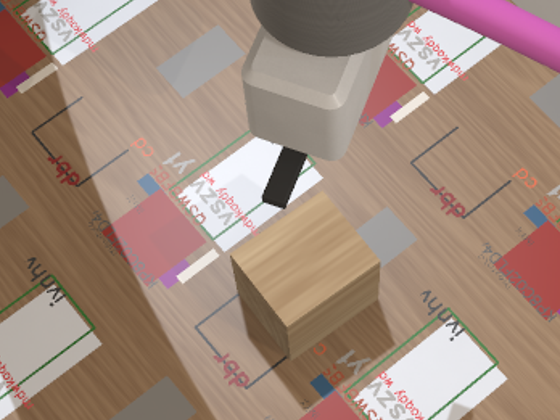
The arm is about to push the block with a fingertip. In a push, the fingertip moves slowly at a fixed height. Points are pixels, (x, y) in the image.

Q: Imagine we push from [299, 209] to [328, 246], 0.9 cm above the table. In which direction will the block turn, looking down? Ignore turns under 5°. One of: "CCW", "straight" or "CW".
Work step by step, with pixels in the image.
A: In the image, it goes mostly down.
The center of mass is at [306, 277]. Projected to the push's height, it's at [307, 289].
The push's line passes right of the center of mass.
Pushing down, right of the center of mass, turns it clockwise.
Answer: CW
